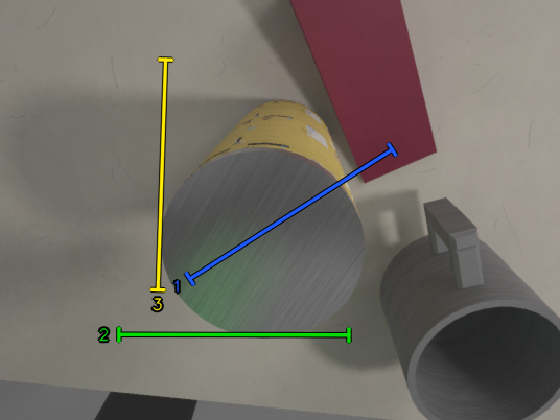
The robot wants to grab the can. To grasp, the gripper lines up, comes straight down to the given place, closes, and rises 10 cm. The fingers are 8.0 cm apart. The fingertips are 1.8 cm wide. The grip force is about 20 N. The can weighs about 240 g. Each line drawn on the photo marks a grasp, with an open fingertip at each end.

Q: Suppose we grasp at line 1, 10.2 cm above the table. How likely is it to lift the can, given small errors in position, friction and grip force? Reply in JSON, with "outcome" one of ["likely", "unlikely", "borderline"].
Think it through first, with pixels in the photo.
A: Open fingertips: (189, 278) and (392, 149)
Way in: clear.
The fingers overlap it by 3.2 cm from their tips.
Width at the pads: 5.2 cm
Once gripped, the pads press on it head-on.
Weight: about 240 g
Center of mass: (276, 184), 0.4 cm horizontally from the middle of where it's gripped
The pads can hold that.
Answer: {"outcome": "likely"}
